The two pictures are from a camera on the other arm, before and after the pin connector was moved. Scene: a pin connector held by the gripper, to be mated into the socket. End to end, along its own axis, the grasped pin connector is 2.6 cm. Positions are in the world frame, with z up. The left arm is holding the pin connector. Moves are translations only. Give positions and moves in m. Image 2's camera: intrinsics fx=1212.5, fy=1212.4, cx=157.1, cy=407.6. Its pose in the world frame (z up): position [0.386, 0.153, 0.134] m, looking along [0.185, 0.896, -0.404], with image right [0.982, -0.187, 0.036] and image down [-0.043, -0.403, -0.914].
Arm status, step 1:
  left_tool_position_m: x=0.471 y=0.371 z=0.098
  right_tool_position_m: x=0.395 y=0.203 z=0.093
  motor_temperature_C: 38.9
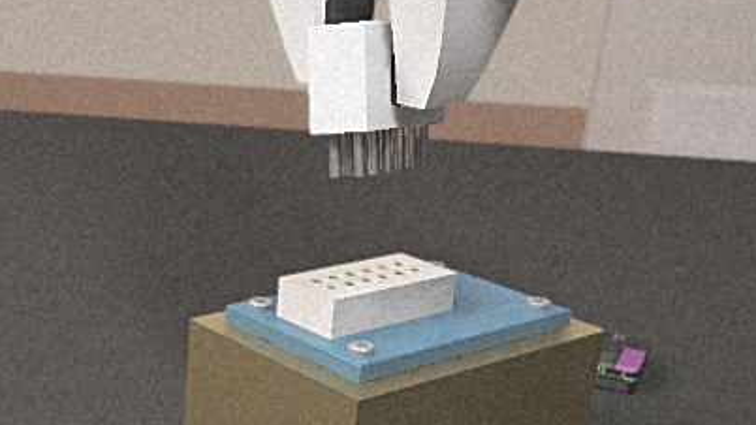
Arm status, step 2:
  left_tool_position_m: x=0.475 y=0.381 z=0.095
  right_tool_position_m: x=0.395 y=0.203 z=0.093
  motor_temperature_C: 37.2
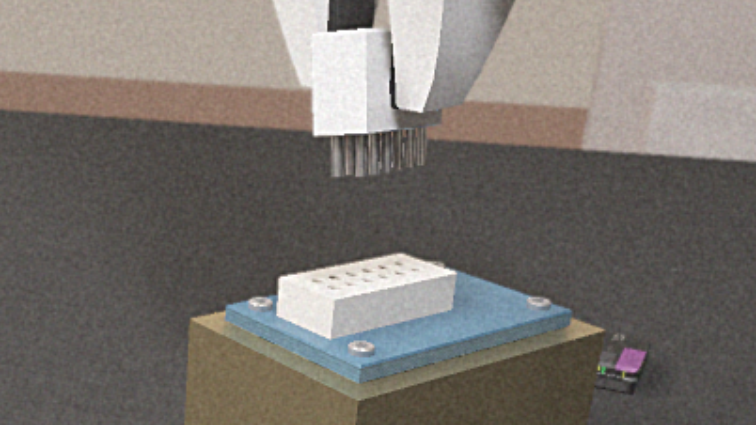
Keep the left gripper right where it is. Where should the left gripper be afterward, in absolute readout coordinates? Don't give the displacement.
x=0.475 y=0.381 z=0.095
